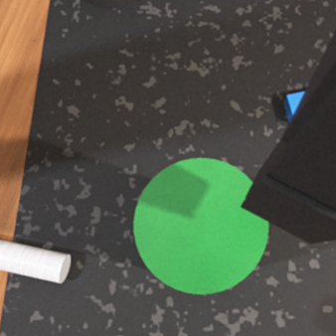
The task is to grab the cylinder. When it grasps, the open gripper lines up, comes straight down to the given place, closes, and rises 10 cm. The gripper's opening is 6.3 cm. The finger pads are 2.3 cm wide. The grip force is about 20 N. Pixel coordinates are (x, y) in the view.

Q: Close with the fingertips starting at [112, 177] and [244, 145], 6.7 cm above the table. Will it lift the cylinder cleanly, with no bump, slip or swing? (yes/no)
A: no
